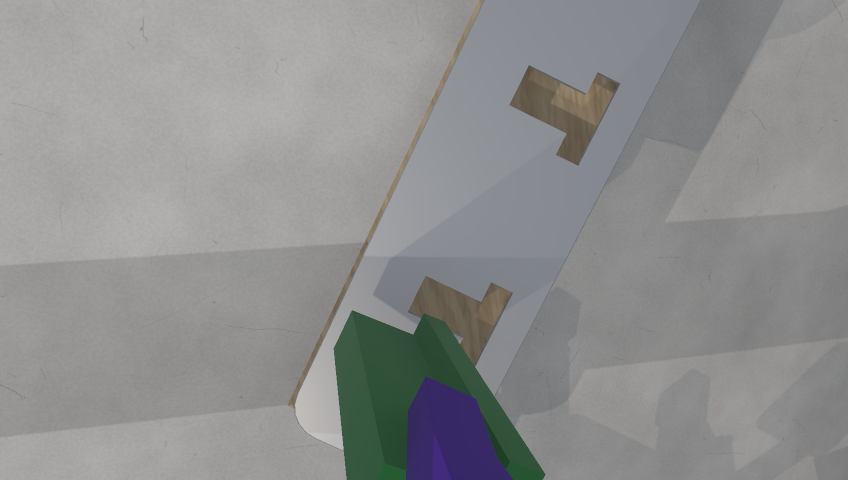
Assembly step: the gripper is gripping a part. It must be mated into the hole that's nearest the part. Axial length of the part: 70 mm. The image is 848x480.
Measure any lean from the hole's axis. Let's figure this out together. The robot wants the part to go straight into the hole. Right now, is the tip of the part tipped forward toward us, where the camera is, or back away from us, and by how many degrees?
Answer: Forward toward us, 5.1 degrees.

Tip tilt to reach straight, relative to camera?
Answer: 5.1° away from the camera.

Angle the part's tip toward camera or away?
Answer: away

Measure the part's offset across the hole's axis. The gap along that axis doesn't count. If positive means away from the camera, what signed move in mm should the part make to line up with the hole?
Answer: -5 mm

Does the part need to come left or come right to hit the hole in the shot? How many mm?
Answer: Right, 20 mm

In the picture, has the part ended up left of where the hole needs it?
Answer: Yes

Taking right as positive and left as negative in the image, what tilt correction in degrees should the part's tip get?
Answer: 10.8°
